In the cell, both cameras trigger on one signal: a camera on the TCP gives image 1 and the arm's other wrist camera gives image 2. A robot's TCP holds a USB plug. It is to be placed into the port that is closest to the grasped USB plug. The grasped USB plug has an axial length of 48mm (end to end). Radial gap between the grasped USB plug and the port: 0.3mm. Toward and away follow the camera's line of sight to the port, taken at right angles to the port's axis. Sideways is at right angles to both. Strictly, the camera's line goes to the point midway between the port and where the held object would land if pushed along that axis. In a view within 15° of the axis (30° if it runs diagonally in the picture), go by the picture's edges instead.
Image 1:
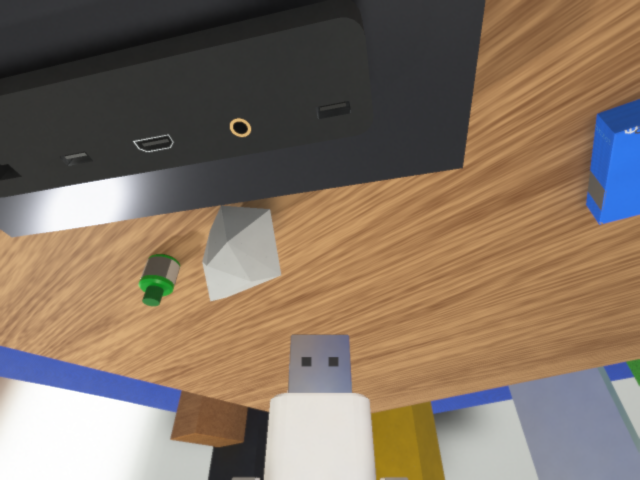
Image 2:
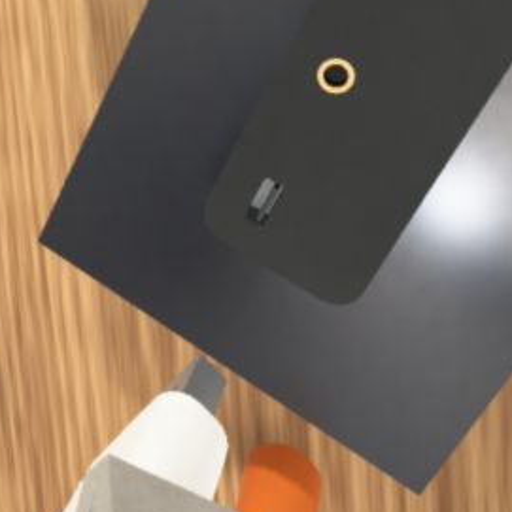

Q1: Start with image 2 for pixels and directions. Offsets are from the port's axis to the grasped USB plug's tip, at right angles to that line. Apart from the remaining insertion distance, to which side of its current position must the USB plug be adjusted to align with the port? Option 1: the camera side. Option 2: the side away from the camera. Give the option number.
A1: 2
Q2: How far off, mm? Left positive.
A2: -1.6 mm
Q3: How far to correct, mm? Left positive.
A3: 1.6 mm
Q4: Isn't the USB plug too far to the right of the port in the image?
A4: Yes
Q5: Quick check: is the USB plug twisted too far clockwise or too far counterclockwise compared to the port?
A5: clockwise
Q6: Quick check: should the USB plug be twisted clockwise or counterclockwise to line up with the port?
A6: counterclockwise
